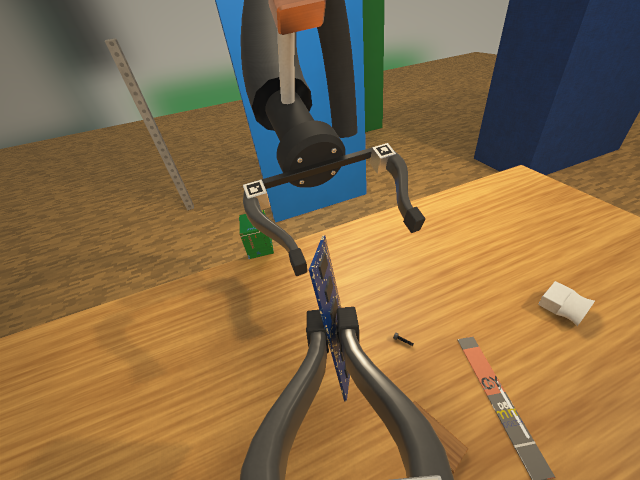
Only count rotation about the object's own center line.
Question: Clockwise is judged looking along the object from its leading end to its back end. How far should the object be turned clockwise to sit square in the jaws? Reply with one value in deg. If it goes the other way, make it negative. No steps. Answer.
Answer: -7.3
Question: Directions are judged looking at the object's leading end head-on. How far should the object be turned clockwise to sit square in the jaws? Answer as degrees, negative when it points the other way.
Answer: -7.3
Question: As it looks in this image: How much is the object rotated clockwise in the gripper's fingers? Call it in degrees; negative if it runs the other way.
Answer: -7.3
